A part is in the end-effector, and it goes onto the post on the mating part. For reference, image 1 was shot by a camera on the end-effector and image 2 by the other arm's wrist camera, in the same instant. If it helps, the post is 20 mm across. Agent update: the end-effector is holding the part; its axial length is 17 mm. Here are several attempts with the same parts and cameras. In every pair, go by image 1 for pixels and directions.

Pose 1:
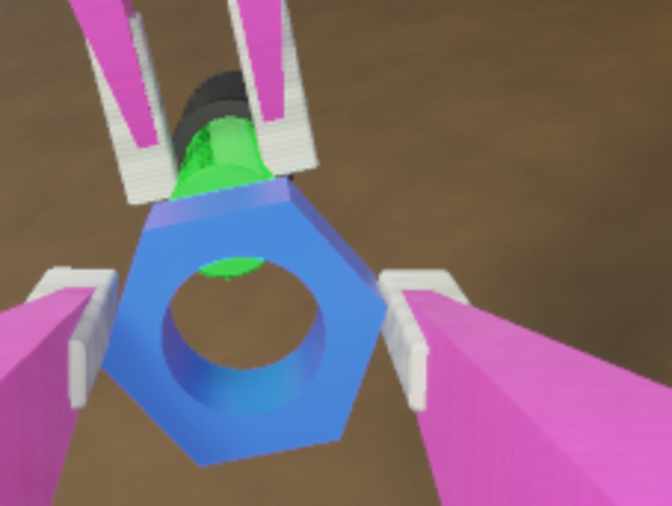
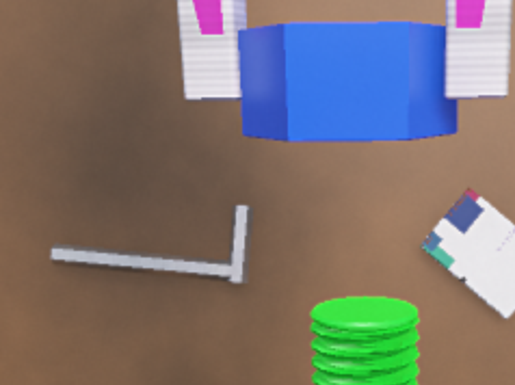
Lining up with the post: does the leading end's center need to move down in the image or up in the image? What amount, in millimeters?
up, 4.5 mm

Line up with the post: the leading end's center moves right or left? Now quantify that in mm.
left, 3.2 mm
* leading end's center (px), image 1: [244, 299]

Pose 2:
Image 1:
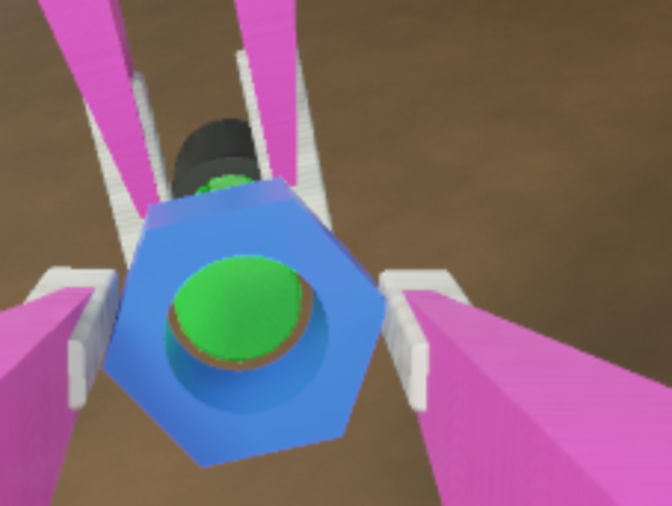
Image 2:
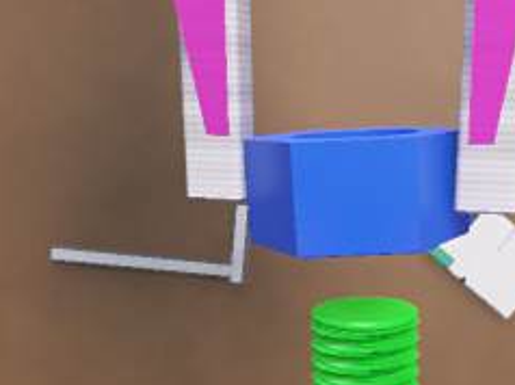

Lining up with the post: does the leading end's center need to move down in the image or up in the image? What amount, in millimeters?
down, 4.0 mm

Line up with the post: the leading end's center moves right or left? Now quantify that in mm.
right, 0.1 mm
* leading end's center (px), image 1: [239, 300]

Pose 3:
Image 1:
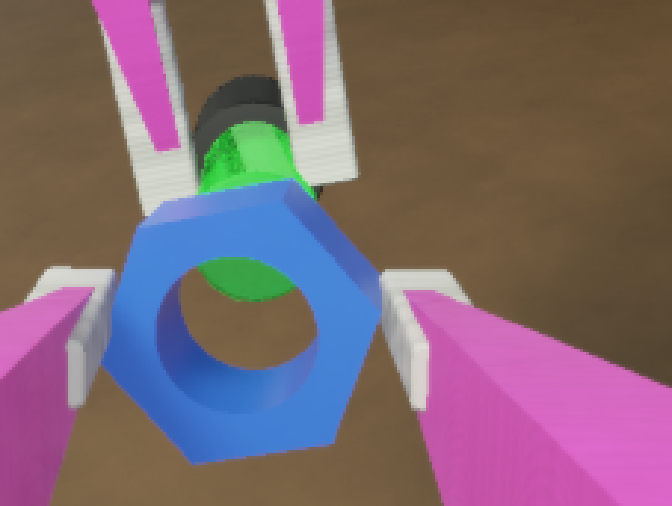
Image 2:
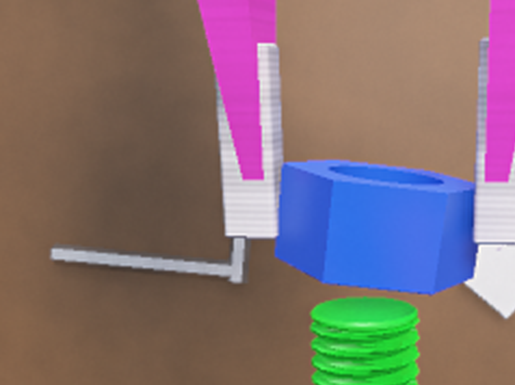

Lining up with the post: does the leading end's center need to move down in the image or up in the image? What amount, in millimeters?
up, 7.6 mm

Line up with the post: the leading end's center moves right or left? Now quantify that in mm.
right, 0.6 mm
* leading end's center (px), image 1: [252, 299]

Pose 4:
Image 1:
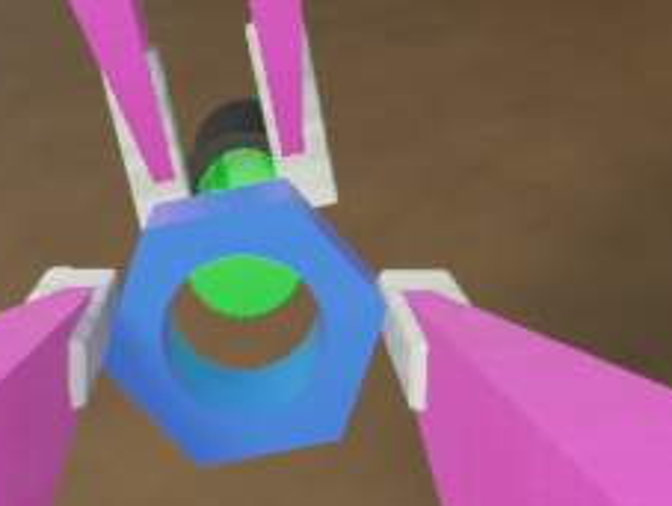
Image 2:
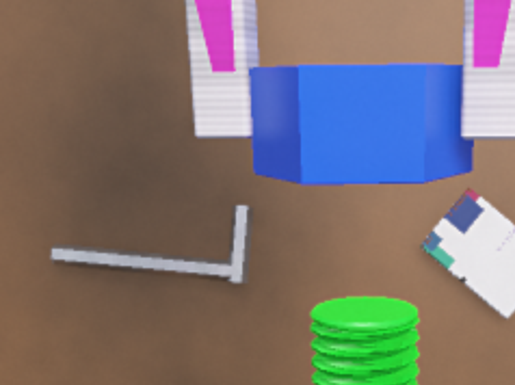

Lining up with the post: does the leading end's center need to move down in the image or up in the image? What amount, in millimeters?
0.0 mm

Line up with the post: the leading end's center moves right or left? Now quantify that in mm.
0.0 mm
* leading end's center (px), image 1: [244, 300]

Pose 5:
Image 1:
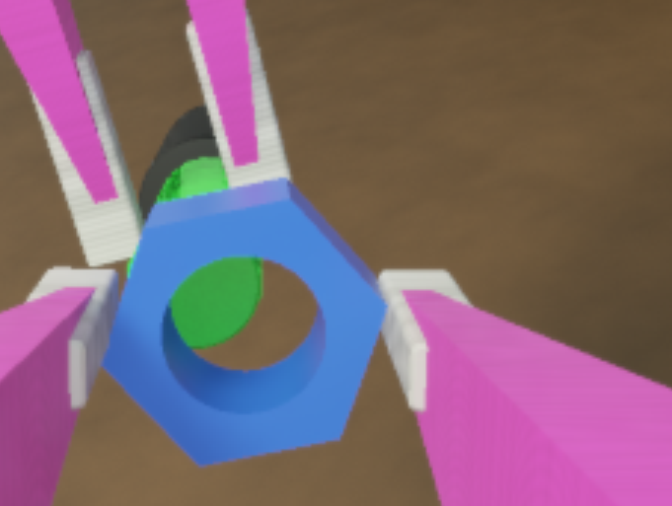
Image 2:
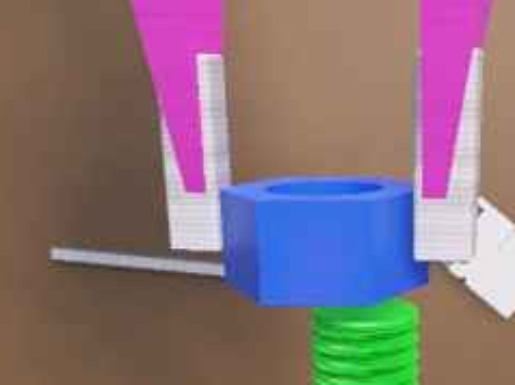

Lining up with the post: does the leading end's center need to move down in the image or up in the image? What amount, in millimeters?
up, 1.0 mm

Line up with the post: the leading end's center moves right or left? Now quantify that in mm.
left, 7.2 mm
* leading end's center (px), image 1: [244, 300]
